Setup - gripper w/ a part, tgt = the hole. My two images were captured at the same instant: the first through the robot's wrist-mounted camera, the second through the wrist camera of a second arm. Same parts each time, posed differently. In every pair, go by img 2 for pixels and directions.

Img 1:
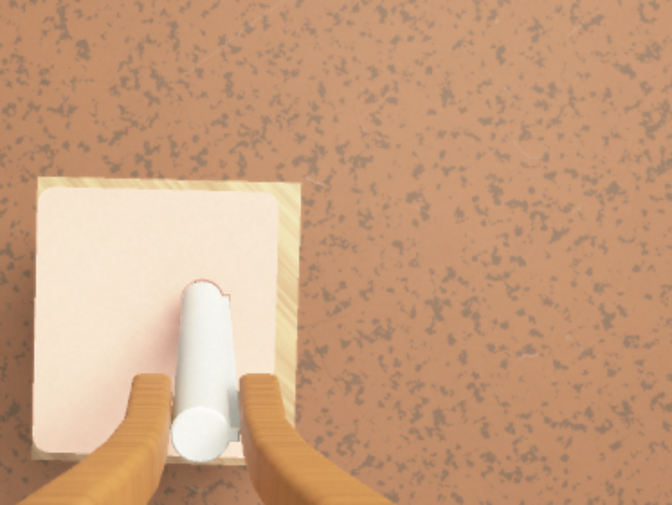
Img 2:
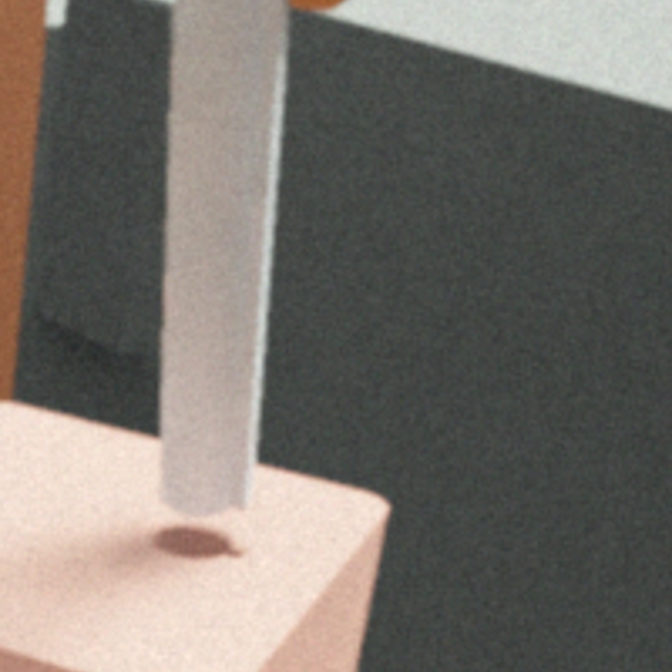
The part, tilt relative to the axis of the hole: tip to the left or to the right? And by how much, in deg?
Right, 4 degrees
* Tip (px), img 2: x=198, y=494

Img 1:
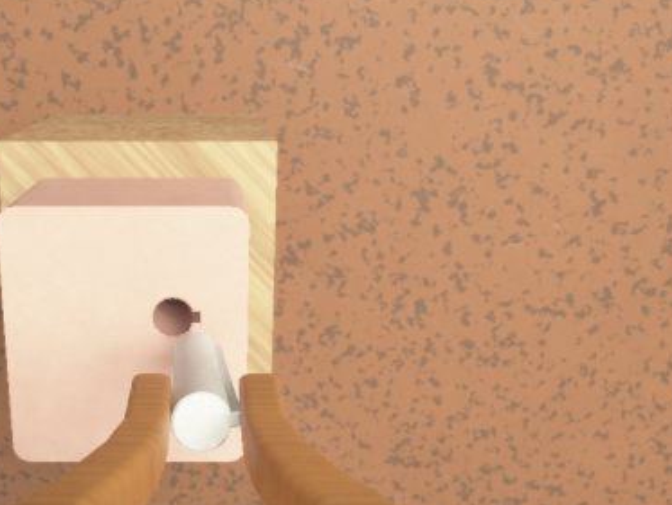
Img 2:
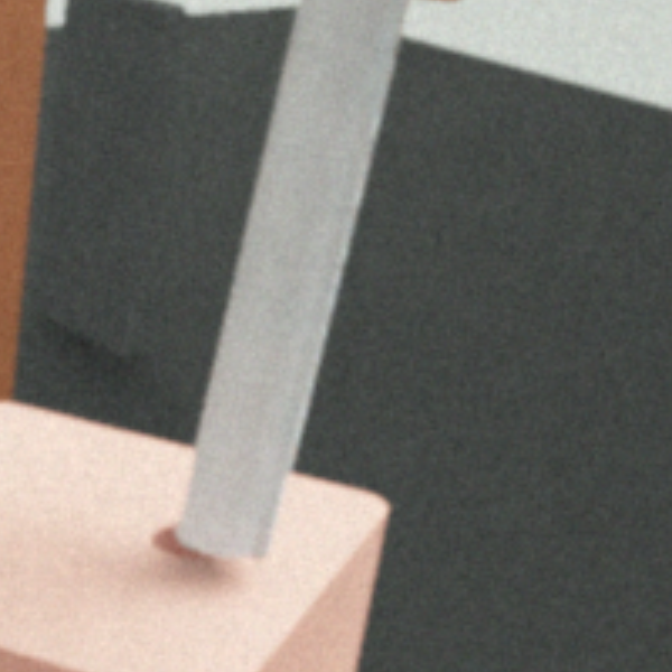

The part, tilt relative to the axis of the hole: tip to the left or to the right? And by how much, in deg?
Left, 5 degrees
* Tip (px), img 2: x=214, y=546

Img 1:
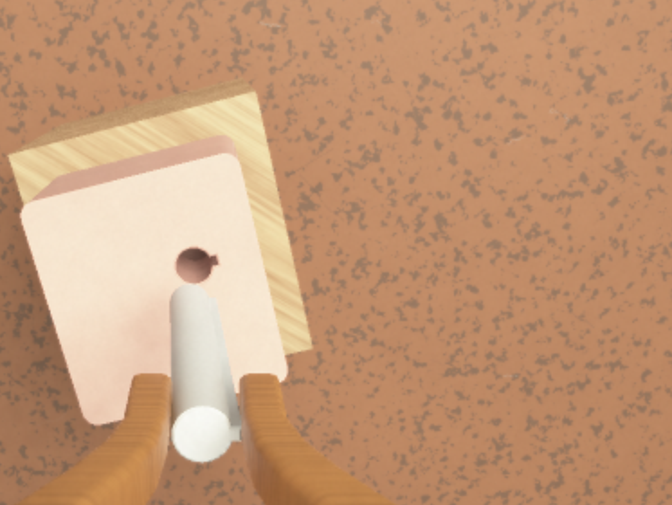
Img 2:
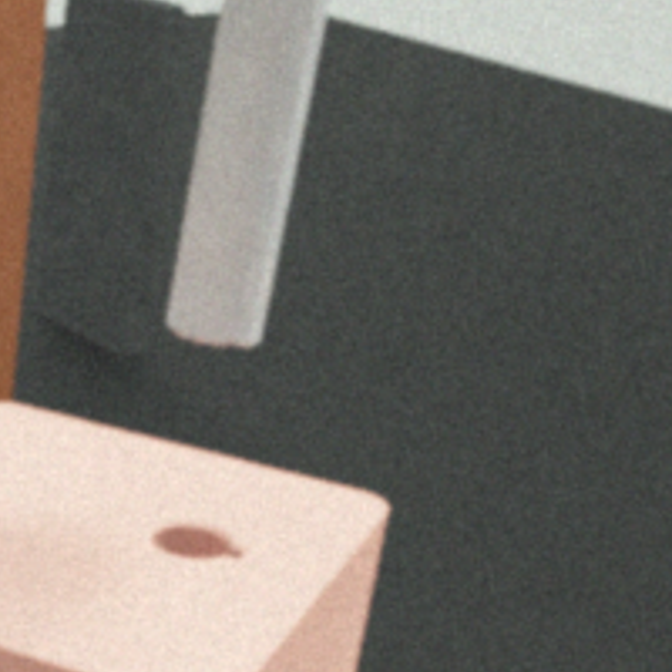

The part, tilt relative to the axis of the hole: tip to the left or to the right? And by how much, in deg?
Left, 2 degrees
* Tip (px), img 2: x=207, y=329

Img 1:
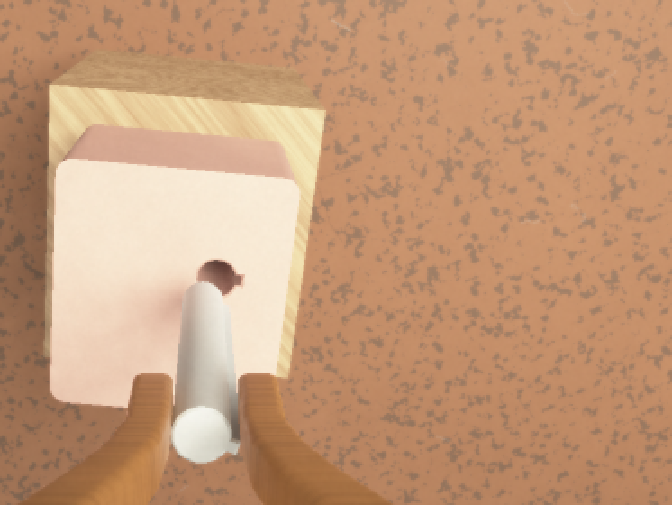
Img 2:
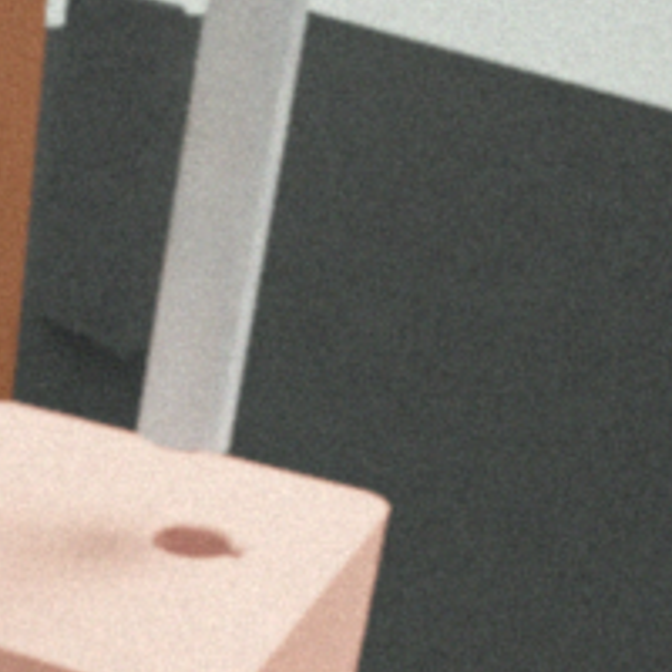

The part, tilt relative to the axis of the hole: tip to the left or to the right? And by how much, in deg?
Left, 1 degree
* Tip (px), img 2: x=177, y=440

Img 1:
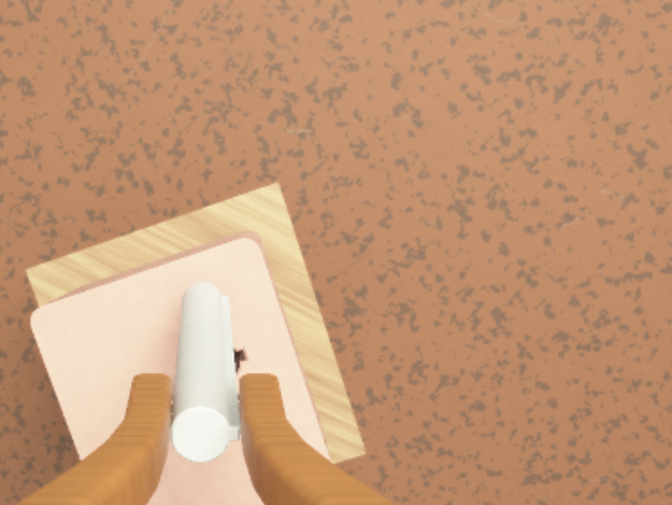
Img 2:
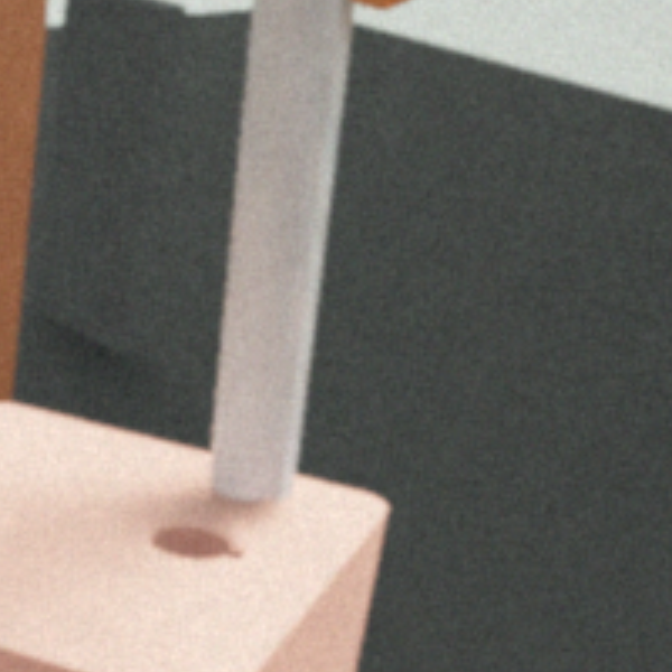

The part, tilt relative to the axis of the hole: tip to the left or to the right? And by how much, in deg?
Right, 3 degrees
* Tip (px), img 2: x=246, y=482
